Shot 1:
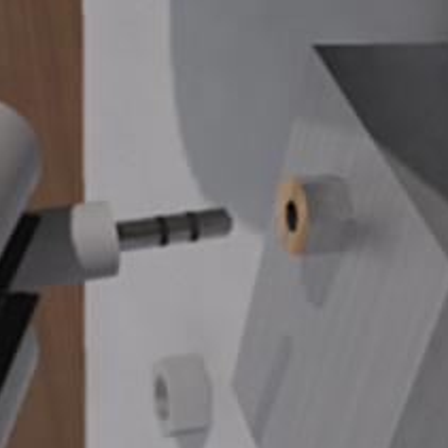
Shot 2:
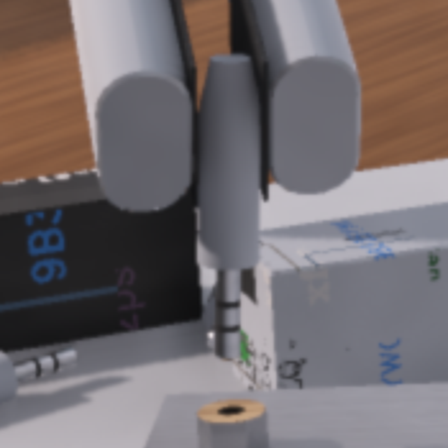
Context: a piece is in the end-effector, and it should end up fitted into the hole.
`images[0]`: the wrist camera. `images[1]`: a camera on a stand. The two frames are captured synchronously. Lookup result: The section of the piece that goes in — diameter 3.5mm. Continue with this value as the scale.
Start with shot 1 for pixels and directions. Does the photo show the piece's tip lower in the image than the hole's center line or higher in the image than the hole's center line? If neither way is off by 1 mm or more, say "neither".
neither
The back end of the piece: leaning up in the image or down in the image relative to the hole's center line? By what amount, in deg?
4 degrees down
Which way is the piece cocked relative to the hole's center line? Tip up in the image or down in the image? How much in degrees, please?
4 degrees up
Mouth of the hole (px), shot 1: (291, 216)
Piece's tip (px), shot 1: (229, 221)
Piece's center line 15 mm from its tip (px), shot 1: (100, 239)
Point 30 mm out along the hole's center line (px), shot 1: (34, 235)
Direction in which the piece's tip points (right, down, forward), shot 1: [0.92, -0.15, 0.37]
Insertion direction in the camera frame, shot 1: [0.91, -0.08, 0.40]
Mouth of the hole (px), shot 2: (231, 410)
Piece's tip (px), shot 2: (227, 358)
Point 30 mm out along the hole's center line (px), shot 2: (217, 205)
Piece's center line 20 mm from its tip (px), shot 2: (228, 220)
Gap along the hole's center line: 7.8 mm
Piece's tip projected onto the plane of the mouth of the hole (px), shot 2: (231, 410)
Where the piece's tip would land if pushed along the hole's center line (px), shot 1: (292, 216)
